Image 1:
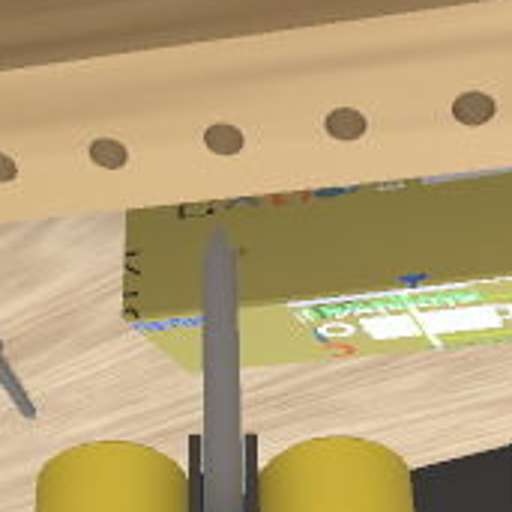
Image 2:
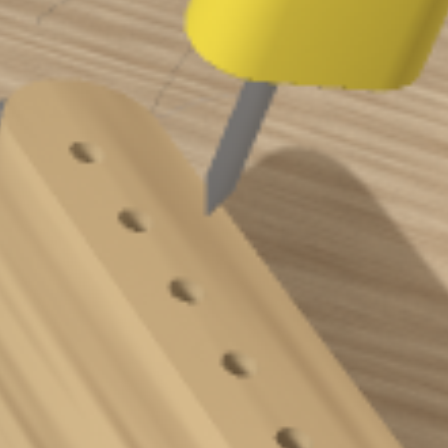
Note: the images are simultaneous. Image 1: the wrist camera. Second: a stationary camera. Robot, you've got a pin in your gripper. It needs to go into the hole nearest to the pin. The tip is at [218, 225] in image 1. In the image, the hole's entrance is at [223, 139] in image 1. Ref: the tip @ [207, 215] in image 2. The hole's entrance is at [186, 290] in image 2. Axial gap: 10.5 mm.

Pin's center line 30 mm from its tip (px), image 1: [223, 490]
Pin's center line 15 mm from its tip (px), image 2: [250, 109]
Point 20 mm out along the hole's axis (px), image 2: [236, 134]
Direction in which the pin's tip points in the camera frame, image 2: [-0.28, 0.67, 0.69]
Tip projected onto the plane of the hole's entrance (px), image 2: [181, 296]
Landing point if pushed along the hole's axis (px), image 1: [234, 147]
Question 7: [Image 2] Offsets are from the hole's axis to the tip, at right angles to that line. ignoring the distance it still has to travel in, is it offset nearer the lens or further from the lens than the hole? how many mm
nearer the lens, 1.2 mm
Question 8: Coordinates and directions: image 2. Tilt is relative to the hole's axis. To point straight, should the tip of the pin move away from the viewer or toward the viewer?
toward
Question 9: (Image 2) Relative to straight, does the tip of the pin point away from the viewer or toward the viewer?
away
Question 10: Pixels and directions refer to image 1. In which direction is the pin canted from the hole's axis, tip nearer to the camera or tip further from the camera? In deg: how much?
Further, 1 deg
